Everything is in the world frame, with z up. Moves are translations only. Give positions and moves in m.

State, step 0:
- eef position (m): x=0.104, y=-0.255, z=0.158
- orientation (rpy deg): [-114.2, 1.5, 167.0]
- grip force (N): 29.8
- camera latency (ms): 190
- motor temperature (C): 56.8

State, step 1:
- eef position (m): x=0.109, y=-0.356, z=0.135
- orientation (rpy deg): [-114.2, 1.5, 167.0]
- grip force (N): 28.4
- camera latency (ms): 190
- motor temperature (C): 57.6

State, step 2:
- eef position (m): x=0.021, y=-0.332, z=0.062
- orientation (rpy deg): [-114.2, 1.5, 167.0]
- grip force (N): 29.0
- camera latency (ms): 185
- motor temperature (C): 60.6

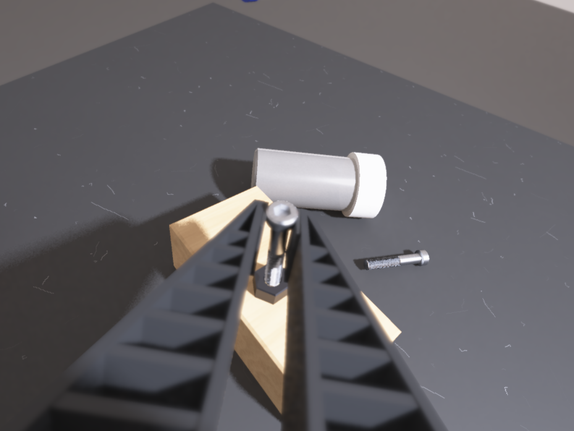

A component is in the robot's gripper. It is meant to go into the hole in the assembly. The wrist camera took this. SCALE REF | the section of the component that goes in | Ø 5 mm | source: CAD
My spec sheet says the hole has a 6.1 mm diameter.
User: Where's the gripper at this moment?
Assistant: x=0.021, y=-0.332, z=0.062
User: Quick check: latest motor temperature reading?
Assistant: 60.6 C
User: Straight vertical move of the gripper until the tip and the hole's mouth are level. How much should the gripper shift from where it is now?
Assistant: x=0.000, y=0.000, z=-0.007
